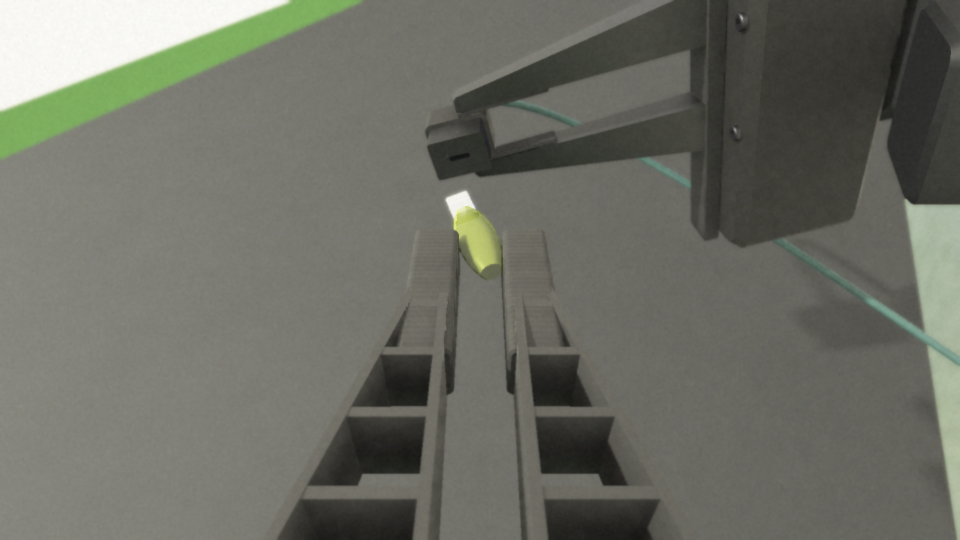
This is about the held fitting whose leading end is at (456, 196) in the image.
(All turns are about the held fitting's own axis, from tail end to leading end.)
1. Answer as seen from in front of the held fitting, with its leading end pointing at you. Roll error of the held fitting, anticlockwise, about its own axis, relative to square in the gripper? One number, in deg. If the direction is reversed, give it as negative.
-16
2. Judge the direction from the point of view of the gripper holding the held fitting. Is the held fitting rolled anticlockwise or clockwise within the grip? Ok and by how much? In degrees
anticlockwise, 16°
